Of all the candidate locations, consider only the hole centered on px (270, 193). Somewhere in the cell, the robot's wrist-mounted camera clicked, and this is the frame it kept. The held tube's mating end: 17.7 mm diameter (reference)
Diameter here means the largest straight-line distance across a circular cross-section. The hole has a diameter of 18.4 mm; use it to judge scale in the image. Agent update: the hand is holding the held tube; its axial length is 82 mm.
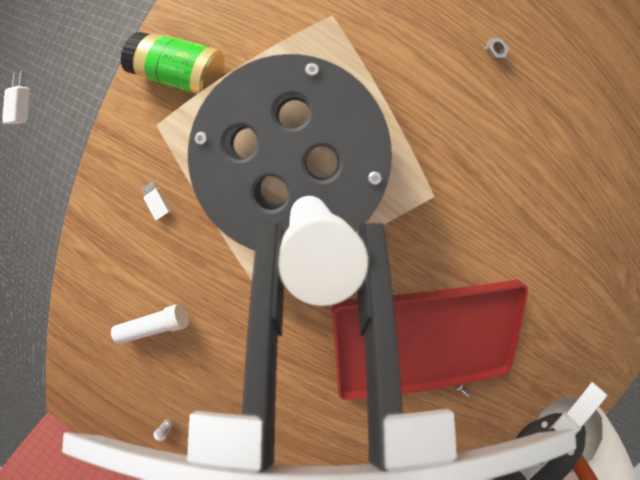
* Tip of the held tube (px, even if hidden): (309, 214)
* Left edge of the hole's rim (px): (253, 193)
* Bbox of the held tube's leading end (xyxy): [292, 198, 325, 230]
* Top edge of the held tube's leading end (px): (309, 198)
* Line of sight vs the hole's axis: 12°
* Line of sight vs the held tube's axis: 9°
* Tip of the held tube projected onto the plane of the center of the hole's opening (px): (310, 208)
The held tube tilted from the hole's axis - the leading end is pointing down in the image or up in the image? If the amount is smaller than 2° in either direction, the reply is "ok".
Down
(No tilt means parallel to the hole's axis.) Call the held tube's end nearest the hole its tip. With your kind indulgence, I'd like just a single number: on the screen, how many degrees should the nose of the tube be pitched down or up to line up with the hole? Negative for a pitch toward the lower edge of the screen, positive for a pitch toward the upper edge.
+3°
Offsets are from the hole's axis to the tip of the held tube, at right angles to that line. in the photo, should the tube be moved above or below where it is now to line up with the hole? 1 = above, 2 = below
1
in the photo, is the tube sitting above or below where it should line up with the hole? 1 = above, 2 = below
2
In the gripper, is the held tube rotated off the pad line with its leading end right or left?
Left
